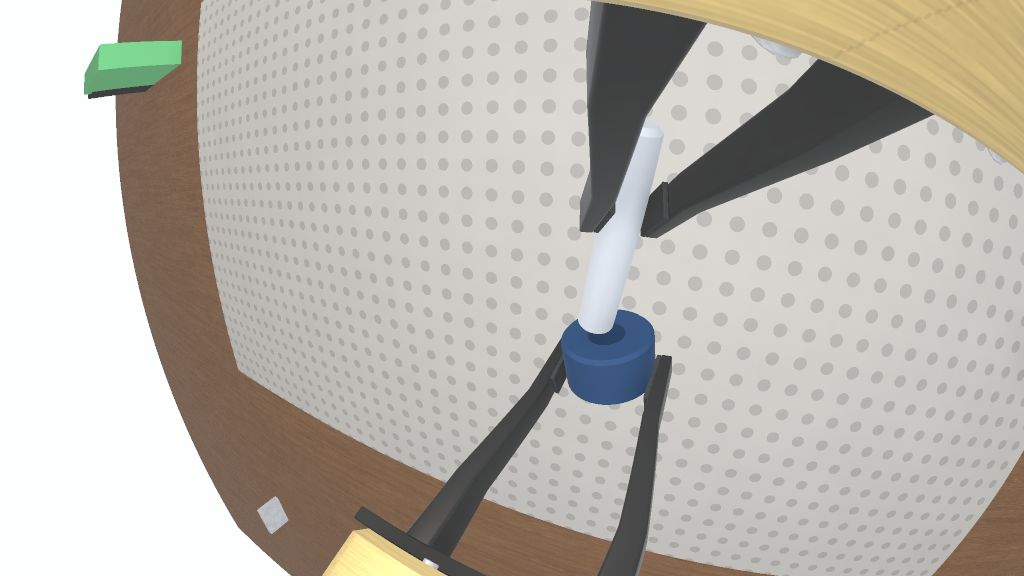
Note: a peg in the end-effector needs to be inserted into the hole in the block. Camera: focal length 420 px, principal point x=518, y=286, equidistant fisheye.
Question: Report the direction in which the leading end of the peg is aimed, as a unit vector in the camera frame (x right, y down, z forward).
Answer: [-0.06, 0.75, 0.65]

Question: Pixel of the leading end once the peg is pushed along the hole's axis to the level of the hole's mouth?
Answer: x=596, y=335

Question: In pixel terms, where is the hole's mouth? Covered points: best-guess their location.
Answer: x=606, y=333

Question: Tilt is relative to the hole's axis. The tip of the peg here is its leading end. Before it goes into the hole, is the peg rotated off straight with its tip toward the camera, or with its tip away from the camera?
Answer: It's rotated with its tip away from the camera.

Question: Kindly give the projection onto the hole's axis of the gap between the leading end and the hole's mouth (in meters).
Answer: 0.0051

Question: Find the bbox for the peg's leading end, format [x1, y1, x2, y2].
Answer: [582, 315, 607, 333]

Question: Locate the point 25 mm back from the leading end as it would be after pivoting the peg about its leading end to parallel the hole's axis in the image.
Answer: x=586, y=266

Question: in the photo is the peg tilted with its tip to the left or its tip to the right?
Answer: left

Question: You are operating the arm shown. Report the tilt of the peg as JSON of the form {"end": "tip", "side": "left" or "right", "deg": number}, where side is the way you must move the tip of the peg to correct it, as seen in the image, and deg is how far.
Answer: {"end": "tip", "side": "right", "deg": 16}

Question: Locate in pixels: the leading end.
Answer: x=594, y=324

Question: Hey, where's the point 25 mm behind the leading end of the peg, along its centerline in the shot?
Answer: x=607, y=274
